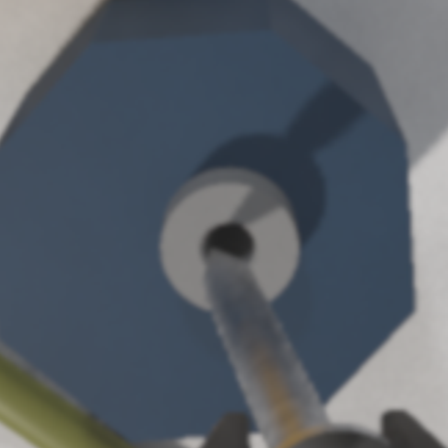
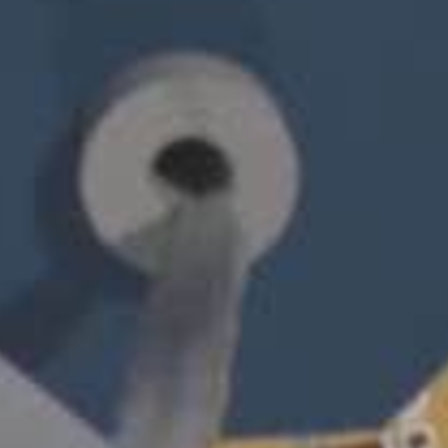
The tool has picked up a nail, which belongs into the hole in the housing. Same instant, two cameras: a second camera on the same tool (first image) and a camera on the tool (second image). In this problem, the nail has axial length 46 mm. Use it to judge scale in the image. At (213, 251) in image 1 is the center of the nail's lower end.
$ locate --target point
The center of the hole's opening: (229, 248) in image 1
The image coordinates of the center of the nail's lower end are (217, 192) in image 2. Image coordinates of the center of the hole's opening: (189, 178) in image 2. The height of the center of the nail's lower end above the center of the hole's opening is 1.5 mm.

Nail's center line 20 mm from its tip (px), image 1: (253, 336)
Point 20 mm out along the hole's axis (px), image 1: (229, 337)
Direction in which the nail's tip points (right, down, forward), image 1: [-0.18, -0.16, 0.97]
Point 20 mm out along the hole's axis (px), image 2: (223, 312)
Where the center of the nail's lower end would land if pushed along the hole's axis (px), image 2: (214, 183)
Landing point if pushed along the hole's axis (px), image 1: (213, 245)
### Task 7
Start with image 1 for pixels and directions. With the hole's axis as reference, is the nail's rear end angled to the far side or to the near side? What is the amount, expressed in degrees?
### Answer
1° to the near side
